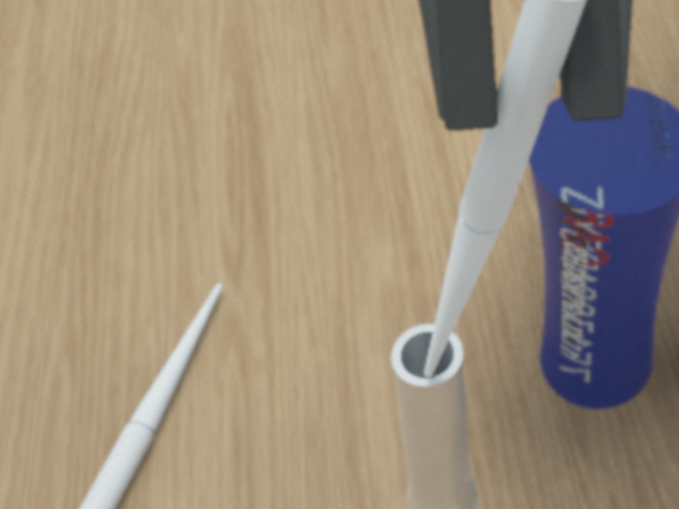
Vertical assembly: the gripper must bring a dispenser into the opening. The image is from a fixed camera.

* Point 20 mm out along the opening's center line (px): (421, 294)
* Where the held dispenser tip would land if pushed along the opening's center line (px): (428, 380)
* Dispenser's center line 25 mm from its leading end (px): (453, 298)
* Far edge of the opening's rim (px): (425, 331)
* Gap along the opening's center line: 0.002 m
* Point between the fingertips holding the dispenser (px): (530, 112)
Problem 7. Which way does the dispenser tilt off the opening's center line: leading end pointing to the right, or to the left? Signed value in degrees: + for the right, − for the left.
-13
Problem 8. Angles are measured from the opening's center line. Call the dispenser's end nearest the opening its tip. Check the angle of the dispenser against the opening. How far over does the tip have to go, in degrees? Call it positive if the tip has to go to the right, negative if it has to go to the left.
+13°
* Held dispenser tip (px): (428, 373)
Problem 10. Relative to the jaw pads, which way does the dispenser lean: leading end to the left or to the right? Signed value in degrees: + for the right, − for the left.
-13
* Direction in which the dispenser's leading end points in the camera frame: [-0.25, 0.71, 0.66]
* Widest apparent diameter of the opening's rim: 55 px
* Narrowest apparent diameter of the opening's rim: 47 px
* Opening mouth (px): (427, 354)
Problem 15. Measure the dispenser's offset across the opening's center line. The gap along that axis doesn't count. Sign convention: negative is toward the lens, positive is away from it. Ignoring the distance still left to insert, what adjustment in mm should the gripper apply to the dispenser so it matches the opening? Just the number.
6
